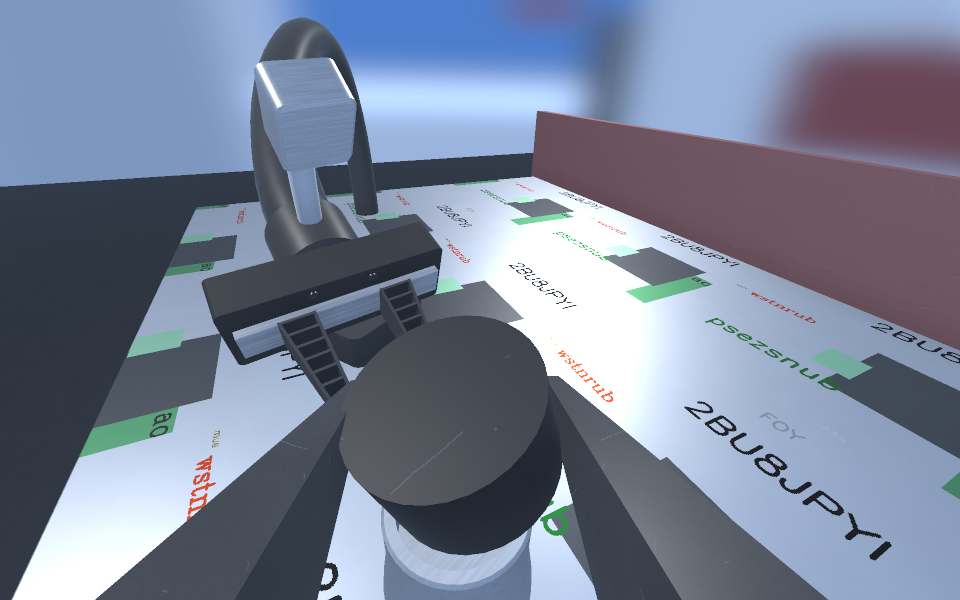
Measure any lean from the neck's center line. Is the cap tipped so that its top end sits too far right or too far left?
left
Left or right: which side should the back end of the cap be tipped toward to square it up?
Right
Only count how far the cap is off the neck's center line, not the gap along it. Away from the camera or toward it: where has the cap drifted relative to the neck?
Away from it
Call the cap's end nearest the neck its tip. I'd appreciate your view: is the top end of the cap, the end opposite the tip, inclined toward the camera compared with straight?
Yes
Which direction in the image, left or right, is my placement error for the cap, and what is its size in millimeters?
Right, 4.4 mm
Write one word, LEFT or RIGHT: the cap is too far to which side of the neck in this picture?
RIGHT
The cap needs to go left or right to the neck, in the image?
Left
